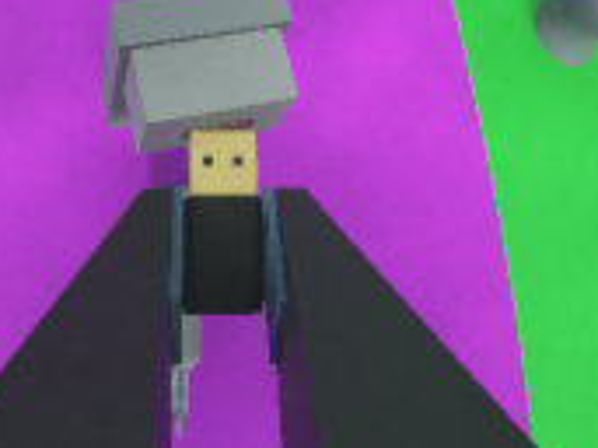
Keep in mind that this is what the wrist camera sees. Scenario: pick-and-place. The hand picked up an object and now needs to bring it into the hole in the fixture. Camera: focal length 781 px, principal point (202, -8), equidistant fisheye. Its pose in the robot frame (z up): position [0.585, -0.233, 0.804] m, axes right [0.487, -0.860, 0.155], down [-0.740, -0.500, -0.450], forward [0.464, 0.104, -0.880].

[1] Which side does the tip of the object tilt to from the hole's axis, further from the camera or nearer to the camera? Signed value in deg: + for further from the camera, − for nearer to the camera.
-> -1
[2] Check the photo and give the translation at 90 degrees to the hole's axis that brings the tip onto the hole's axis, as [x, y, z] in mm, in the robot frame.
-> [0.0, 0.0, -2.2]
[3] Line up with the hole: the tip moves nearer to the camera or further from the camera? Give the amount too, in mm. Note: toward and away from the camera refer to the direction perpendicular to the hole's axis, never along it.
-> Hard to tell from this view: probably between 0 mm and 11 mm further. I'd look again from closer, or from another side.
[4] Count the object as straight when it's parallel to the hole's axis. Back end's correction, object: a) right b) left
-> a
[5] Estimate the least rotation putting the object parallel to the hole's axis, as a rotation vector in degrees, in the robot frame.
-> [-3, 3, 12]
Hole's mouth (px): (218, 128)
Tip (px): (222, 133)
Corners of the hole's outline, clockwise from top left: (187, 130), (253, 118), (248, 127), (183, 138)
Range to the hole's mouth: 14.7 cm
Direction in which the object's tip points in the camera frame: [0.00, -0.92, 0.39]
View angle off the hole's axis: 76 degrees
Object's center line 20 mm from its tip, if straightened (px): (248, 237)
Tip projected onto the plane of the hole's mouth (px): (220, 125)
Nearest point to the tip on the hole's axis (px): (220, 136)
